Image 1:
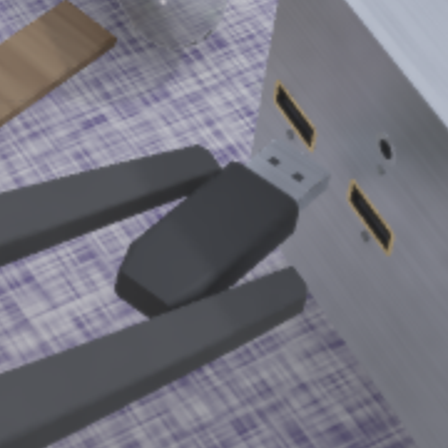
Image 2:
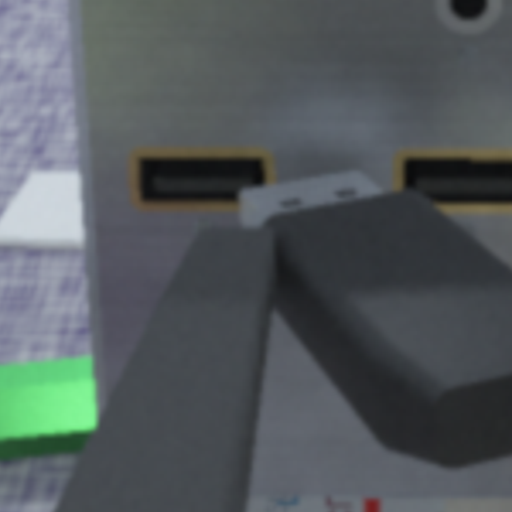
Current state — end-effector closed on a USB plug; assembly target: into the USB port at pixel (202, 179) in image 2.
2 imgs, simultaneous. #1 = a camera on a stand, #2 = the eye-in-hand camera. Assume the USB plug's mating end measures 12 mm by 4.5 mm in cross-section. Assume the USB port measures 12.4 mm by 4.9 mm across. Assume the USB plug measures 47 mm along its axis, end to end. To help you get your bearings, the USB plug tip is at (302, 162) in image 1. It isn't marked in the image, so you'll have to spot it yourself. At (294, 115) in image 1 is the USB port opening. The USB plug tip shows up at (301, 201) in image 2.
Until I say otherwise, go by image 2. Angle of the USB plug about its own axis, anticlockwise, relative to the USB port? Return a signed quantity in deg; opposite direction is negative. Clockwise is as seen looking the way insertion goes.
2.0
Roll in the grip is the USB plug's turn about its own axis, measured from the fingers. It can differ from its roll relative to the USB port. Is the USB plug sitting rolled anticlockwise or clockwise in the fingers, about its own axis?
anticlockwise
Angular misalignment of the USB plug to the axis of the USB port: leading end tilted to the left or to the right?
left
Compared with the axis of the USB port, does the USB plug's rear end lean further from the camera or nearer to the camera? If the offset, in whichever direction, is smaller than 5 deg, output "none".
nearer
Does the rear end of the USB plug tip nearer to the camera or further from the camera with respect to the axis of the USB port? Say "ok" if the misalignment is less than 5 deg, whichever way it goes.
nearer
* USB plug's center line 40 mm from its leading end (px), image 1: (165, 278)
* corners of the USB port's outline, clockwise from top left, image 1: (279, 83), (314, 130), (310, 148), (275, 101)
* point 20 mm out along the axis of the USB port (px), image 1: (200, 149)
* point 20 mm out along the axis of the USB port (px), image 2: (172, 275)
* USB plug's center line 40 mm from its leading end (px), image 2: (471, 375)
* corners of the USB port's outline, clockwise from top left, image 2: (137, 156), (265, 156), (266, 203), (139, 202)
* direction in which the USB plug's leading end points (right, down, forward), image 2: [-0.35, -0.20, 0.91]
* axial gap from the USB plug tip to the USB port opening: 4.4 mm
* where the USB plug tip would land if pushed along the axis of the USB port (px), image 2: (304, 182)
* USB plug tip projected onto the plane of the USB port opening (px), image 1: (323, 155)
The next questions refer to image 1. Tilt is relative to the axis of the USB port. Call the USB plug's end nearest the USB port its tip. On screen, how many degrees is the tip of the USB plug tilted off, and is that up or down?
15.0°, up
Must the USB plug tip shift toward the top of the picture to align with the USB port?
yes
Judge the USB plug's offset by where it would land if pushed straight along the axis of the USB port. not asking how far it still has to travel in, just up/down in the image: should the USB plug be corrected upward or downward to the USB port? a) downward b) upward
b
